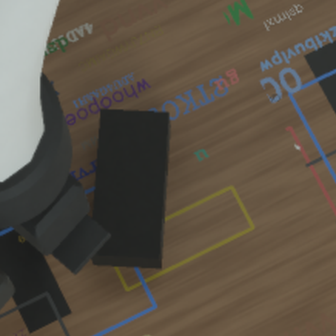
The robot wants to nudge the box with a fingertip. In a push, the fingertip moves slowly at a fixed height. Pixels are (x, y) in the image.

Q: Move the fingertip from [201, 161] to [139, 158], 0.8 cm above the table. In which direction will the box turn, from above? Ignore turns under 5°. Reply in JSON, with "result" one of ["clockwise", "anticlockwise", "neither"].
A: {"result": "anticlockwise"}
